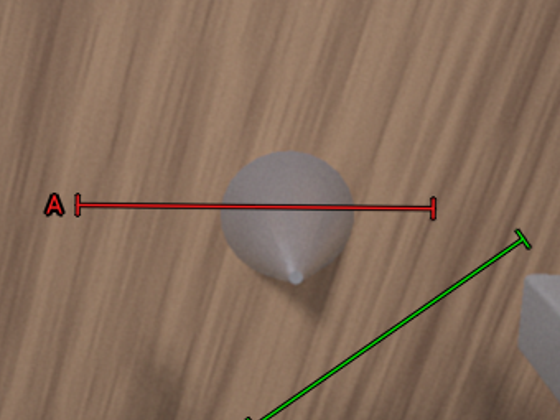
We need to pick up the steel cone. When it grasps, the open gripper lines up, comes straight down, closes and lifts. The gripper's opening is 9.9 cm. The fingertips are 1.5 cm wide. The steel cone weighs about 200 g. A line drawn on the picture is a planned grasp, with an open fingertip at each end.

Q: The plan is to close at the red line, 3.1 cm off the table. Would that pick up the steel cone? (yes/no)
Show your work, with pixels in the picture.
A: Open fingertips: (77, 205) and (433, 208)
Way in: clear.
The fingers overlap it by 0.4 cm from their tips.
They only catch its edge, so the first finger pushes it aside.
Answer: no
